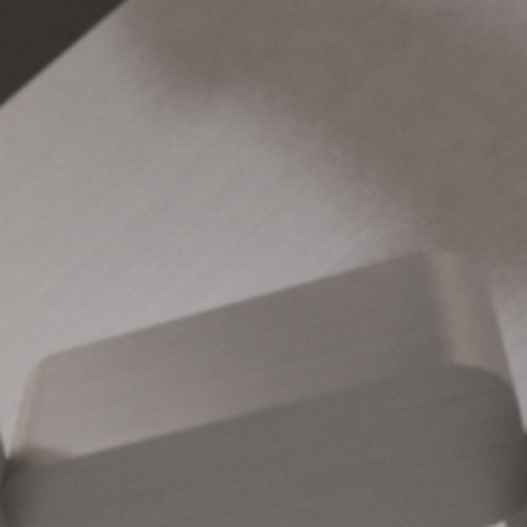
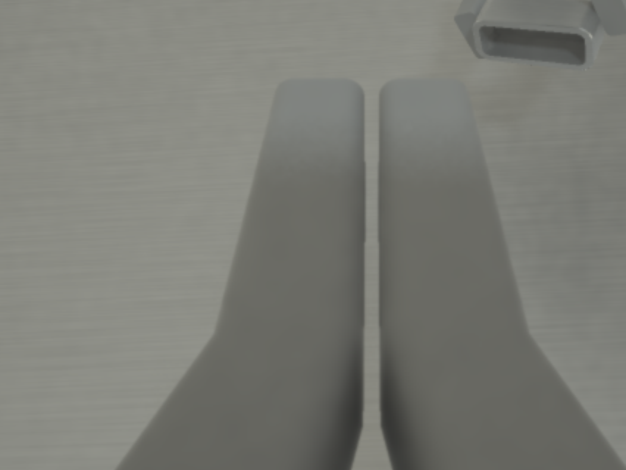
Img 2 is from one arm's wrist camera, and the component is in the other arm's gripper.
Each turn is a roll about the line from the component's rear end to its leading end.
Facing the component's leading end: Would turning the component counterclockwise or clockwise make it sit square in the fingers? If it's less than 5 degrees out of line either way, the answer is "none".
Counterclockwise
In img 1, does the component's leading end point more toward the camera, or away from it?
Away
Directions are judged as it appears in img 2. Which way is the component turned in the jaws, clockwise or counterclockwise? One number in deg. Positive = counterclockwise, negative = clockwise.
-19
